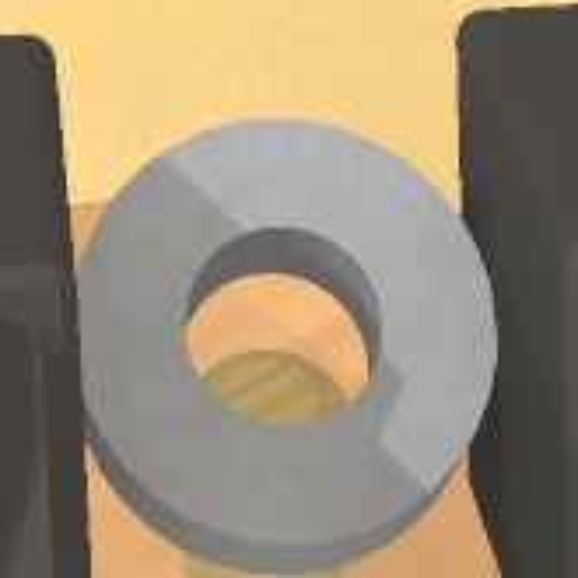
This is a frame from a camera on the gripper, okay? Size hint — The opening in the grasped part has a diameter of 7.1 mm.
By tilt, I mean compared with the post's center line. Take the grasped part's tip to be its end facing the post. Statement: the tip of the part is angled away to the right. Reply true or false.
false

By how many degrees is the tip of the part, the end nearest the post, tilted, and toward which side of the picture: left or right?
3° to the left

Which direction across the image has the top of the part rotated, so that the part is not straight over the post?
Right

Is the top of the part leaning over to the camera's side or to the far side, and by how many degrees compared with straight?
To the camera's side, 19 degrees.

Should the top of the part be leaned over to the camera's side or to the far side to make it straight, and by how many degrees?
To the far side, 19 degrees.

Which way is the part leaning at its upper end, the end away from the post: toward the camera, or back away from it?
Toward the camera
